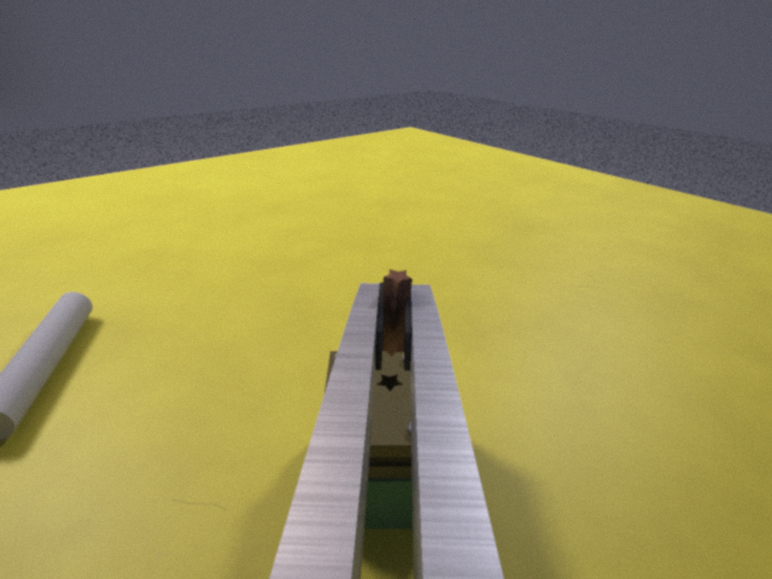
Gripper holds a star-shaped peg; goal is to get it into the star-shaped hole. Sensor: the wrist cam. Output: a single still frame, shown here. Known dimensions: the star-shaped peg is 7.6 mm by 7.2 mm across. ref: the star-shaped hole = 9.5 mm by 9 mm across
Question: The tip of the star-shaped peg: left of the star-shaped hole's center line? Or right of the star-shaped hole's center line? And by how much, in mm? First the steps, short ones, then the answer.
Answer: Tip at (391, 348), star-shaped hole at (389, 381)
Gap along the axis ≈ 25.0 mm
Pushed straight in, it lands at (389, 413)
Its miss has a component of 0.9 px right
Scale that way ≈ 3.08 px/mm
Offset = 0.9 / 3.08 = 0.3 mm
So: Right, 0.3 mm
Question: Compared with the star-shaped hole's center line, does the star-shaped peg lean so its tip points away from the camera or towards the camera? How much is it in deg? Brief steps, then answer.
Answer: Tip at (391, 348)
20 mm back along its center line: (396, 288)
If it were straight, that would be at (393, 287)
The difference has a component of 1.1 px towards the camera
At about 1.84 px/mm, that's 1.1 / 1.84 = 0.6 mm
Its upper end leans asin(0.6 / 20) = 2° that way, so its tip points away from the camera
So: Away, 2°
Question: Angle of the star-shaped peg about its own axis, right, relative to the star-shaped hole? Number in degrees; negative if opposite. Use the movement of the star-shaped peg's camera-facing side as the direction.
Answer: -3
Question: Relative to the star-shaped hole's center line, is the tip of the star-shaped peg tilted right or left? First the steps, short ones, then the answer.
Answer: Tip at (391, 348)
20 mm back along its center line: (396, 288)
If it were straight, that would be at (393, 287)
The difference has a component of 3.8 px right
At about 3.78 px/mm, that's 3.8 / 3.78 = 1.0 mm
Its upper end leans asin(1.0 / 20) = 3° that way, so its tip points left
So: Left
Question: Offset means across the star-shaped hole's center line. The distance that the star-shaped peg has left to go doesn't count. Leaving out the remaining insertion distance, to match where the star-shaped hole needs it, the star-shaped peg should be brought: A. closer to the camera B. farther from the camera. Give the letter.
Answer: B
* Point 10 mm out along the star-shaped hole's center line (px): (390, 358)
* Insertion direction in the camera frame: [-0.01, 0.87, 0.49]
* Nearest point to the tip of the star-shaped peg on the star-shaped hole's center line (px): (391, 319)
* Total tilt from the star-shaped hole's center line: 3°
